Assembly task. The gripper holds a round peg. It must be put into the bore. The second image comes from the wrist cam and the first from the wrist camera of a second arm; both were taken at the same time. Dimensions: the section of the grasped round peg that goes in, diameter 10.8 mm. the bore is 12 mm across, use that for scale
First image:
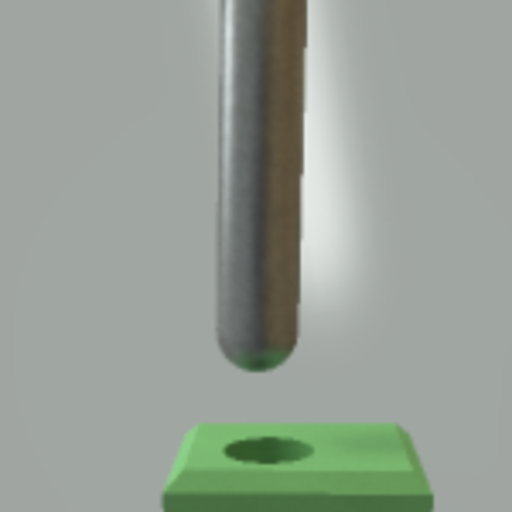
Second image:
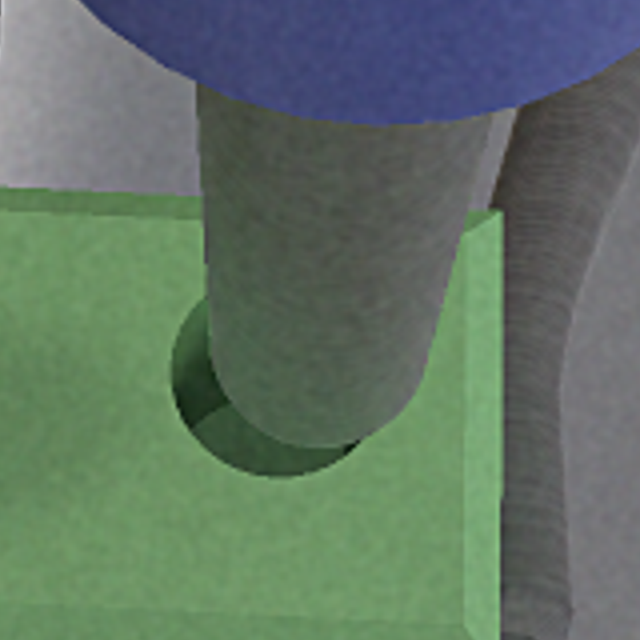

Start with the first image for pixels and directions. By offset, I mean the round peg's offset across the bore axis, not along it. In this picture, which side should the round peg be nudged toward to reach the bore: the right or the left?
It should be nudged toward the right.
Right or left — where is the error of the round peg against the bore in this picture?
Left
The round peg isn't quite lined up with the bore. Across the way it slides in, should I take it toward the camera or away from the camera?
toward
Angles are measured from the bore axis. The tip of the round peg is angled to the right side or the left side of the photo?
It is angled to the left side.
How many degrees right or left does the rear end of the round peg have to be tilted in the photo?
2° left.
